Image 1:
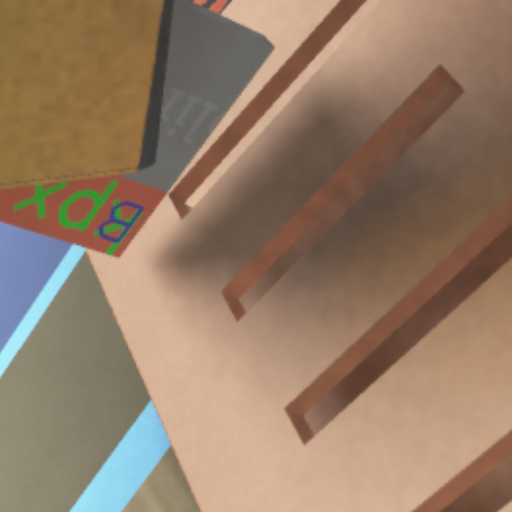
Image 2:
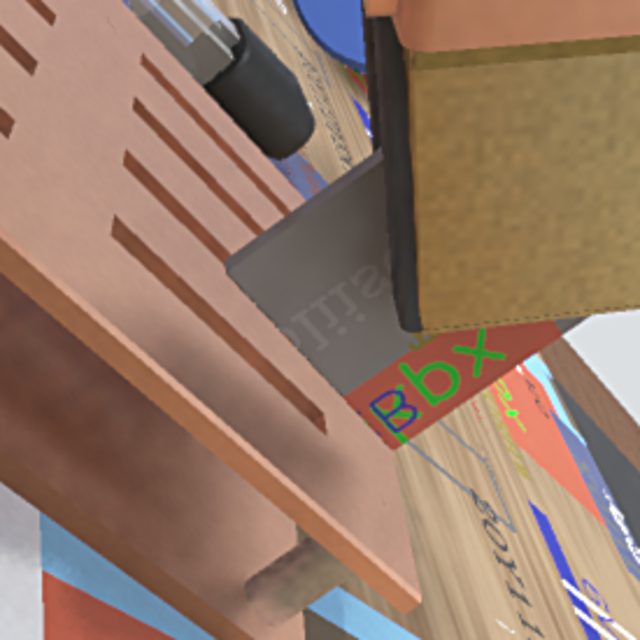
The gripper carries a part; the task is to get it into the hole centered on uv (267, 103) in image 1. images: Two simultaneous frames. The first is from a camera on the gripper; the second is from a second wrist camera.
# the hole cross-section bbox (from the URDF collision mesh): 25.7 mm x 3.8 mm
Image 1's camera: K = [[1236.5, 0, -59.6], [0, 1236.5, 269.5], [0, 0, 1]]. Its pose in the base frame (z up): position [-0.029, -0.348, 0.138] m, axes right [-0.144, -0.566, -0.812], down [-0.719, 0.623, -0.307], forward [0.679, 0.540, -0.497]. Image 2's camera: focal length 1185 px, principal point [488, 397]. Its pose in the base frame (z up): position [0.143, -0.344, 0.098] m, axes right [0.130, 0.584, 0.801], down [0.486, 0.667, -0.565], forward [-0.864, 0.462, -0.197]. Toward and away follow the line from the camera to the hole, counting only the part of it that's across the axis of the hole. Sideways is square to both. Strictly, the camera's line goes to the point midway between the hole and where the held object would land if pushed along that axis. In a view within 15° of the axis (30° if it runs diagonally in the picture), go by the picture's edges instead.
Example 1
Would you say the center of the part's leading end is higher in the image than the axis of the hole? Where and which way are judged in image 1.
No
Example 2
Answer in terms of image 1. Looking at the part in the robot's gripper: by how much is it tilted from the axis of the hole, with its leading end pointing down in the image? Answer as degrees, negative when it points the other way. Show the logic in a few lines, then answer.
Leading end at [189, 152]
10 mm back along its center line: [105, 119]
If it were straight, that would be at [107, 110]
The difference has a component of 8.7 px down in the image
At about 11.79 px/mm, that's 8.7 / 11.79 = 0.7 mm
Its rear end leans asin(0.7 / 10) = 4° that way, so its leading end points up in the image
Final answer: -4
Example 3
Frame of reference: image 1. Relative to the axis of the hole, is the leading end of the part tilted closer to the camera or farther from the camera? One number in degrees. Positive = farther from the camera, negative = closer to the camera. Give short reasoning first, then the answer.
If it were straight, the part would be seen about 52° from end-on
It's seen about 50° from end-on
Its rear end leans 52 - 50 = 2° closer to the camera, so its leading end points farther from the camera
Final answer: +2
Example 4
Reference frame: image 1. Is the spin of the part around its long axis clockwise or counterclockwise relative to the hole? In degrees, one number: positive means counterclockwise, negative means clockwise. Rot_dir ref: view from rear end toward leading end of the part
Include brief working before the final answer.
Across its leading end, its midline runs from [116, 251] to [271, 41]
Matched to the hole, that would run from [113, 247] to [274, 45]
So it's rolled about 3° counterclockwise
Final answer: +3
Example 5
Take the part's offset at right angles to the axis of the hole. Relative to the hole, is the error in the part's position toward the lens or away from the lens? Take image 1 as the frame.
Away from the lens
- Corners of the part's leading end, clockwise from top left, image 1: [265, 35], [277, 48], [120, 258], [112, 244]
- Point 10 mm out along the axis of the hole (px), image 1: [187, 59]
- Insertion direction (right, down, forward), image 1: [0.81, 0.31, 0.50]
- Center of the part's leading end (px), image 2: [312, 362]
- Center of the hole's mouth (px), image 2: [226, 332]
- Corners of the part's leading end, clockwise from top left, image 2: [222, 261], [388, 438], [392, 452], [224, 273]
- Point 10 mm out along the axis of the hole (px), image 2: [319, 261]
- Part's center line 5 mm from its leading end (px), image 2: [359, 329]
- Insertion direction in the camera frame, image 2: [-0.80, 0.56, 0.20]
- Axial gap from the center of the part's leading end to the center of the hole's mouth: 3.3 mm
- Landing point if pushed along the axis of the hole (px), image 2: [283, 384]
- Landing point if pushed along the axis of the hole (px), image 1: [215, 164]
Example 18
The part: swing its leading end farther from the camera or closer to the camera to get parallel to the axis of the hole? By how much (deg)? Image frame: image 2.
Farther, 5 degrees
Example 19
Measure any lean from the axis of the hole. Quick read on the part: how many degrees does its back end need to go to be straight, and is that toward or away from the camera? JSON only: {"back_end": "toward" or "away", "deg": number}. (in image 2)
{"back_end": "toward", "deg": 5}
